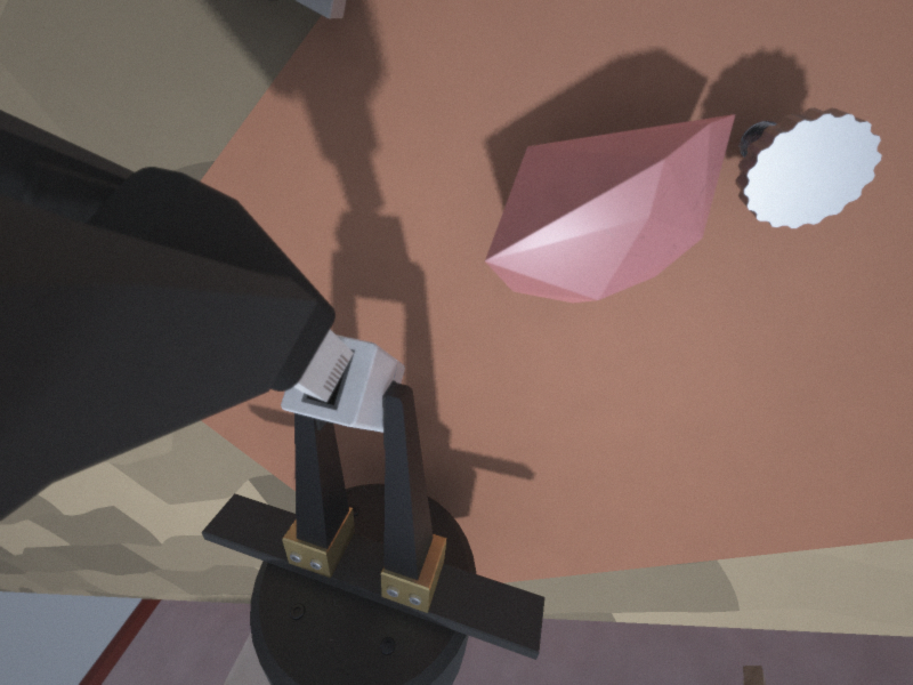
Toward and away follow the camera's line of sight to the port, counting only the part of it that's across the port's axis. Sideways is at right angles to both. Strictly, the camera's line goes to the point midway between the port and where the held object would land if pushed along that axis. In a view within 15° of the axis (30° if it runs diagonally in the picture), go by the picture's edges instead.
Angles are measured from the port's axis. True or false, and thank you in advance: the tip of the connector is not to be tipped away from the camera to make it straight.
False
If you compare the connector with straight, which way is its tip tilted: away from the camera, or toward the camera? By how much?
Toward the camera, 7 degrees
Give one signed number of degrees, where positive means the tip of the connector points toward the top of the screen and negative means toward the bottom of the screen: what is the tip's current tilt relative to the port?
-9
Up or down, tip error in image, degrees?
Down 9°
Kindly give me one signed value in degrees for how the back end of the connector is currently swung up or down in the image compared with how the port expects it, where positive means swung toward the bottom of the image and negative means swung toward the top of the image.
-9°
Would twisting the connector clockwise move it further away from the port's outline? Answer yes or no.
Yes
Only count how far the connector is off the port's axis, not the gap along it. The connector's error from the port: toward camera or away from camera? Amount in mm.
Toward camera, 2.1 mm.
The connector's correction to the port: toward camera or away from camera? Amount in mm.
Away from camera, 2.1 mm.
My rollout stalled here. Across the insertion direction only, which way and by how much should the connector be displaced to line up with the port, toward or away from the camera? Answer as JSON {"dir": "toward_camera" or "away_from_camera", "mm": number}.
{"dir": "away_from_camera", "mm": 2.1}
